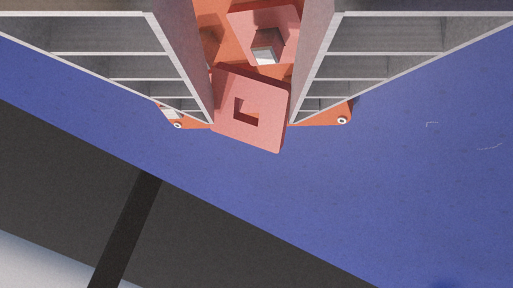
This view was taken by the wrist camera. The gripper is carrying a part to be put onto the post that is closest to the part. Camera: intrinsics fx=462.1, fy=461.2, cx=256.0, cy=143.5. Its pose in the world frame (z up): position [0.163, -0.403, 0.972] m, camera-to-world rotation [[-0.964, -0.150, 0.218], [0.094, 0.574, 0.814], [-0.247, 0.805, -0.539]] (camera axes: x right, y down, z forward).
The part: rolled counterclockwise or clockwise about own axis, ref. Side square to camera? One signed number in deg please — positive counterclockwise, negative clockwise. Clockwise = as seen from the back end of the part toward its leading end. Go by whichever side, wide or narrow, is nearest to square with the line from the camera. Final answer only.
25
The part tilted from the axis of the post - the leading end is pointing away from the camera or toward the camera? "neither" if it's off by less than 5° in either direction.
Away
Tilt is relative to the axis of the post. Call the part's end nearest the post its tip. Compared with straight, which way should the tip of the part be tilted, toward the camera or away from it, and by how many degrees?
Toward the camera, 13°
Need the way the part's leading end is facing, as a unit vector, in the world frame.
[-0.14, 0.28, -0.95]
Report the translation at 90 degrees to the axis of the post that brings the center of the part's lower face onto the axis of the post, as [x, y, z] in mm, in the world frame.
[0.6, -3.1, 0.0]
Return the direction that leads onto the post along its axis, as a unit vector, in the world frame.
[0.00, 0.00, -1.00]
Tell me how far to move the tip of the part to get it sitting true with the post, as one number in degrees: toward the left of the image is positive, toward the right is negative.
13°
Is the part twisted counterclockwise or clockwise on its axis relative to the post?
Clockwise
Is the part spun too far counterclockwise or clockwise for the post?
Clockwise
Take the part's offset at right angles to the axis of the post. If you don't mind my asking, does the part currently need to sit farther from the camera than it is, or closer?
closer
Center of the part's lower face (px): (251, 105)
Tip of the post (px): (264, 57)
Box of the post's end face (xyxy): [252, 49, 275, 64]
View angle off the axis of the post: 47°
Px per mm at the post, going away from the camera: 1.6
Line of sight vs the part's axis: 41°
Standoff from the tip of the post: 25.3 mm
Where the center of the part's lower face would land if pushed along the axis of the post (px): (265, 62)
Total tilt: 18°
